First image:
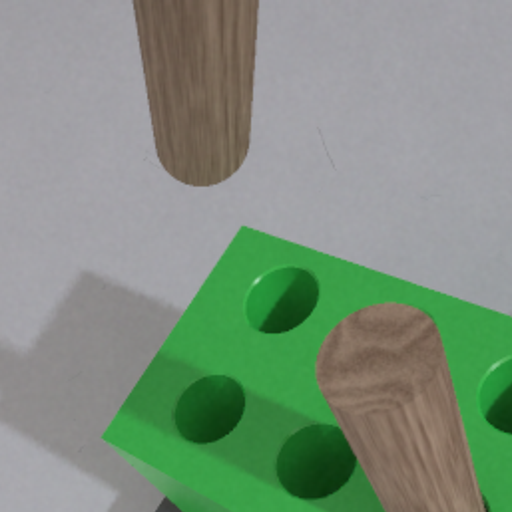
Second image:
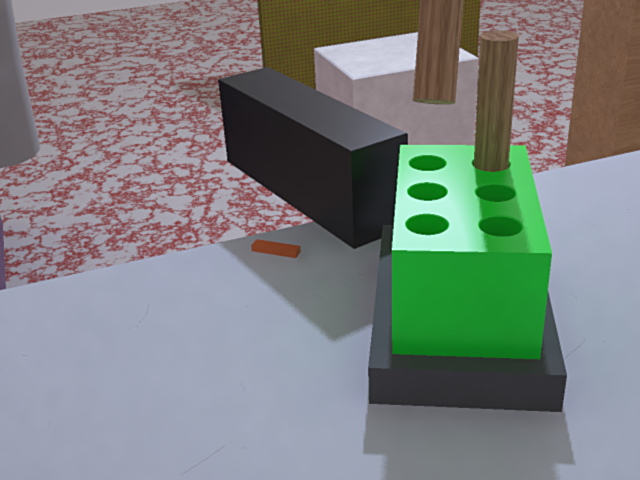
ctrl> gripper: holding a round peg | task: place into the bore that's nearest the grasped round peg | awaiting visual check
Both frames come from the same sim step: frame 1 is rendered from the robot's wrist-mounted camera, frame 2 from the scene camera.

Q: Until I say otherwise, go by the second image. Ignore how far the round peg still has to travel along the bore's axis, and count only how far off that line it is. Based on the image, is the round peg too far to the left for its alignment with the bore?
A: No

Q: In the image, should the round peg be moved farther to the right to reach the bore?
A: No

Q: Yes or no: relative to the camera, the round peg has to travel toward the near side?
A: Yes

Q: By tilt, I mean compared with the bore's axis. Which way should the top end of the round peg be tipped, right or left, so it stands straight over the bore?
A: It should be tipped left.

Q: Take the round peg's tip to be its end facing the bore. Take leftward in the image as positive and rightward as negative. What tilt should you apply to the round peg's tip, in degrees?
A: -3°

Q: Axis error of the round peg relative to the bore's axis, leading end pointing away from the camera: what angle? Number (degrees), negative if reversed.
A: -28

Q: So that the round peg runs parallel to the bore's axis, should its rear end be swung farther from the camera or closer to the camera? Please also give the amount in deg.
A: closer, 28°
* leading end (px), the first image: [202, 139]
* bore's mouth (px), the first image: [280, 298]
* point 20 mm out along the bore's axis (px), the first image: [255, 251]
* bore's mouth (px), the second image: [427, 224]
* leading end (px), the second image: [433, 101]
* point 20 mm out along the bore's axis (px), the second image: [428, 186]
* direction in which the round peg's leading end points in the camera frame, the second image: [-0.07, 1.00, 0.06]
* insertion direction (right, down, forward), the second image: [0.04, 0.86, 0.50]
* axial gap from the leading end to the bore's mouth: 6.0 cm
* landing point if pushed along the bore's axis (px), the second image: [430, 219]
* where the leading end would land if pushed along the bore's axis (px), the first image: [289, 309]

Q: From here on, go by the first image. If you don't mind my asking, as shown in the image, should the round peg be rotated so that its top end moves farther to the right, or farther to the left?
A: Its top end should move 12° farther to the left.
